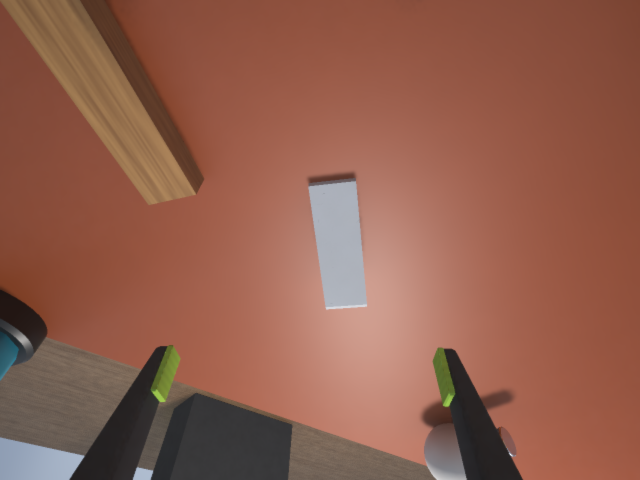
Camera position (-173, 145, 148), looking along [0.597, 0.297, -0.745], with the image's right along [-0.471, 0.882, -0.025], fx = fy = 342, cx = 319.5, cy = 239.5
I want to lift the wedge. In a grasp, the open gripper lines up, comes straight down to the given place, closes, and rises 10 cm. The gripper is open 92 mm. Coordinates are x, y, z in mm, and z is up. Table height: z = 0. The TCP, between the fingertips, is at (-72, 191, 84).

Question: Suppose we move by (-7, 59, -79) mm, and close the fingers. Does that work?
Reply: No.

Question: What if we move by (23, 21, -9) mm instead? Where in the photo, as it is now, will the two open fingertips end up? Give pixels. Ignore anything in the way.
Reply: (220, 368) and (431, 371)

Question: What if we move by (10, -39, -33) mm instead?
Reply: (103, 265) and (324, 265)
